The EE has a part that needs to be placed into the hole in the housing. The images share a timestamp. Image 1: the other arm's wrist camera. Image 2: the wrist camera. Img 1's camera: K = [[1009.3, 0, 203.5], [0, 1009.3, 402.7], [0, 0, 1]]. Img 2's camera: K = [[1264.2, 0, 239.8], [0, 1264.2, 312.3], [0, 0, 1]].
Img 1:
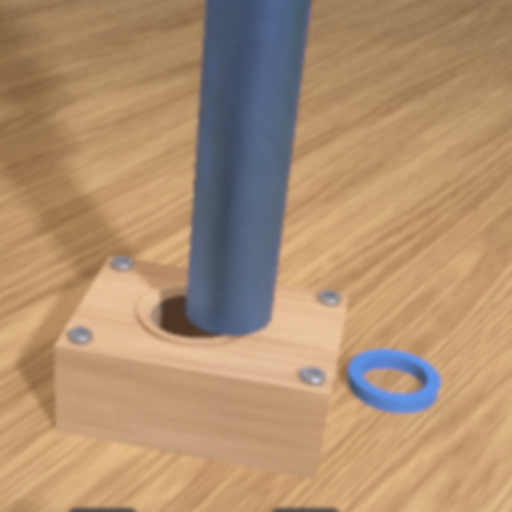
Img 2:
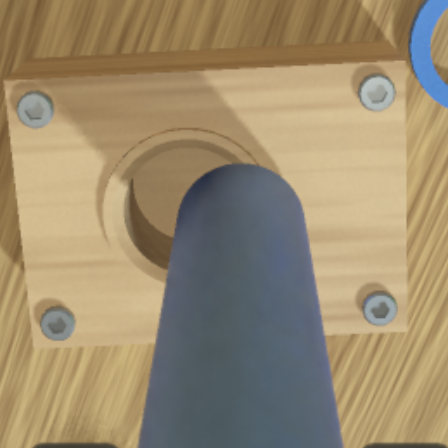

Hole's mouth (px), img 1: (195, 311)
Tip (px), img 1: (228, 311)
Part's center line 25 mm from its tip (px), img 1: (236, 231)
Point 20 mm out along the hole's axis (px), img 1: (199, 247)
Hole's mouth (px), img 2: (188, 214)
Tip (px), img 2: (240, 226)
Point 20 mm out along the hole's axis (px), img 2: (183, 244)
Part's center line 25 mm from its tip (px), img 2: (240, 267)
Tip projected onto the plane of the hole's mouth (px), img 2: (240, 222)
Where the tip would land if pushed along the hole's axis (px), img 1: (228, 320)
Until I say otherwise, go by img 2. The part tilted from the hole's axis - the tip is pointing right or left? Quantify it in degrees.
0 degrees
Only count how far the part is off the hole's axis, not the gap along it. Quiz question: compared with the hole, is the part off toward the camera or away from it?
Away from it
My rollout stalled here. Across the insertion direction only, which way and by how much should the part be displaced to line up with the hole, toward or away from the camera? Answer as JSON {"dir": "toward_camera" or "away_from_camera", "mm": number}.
{"dir": "toward_camera", "mm": 0.7}
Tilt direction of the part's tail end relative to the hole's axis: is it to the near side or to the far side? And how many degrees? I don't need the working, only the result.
1 degree to the far side
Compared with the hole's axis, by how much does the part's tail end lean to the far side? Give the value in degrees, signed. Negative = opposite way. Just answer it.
1
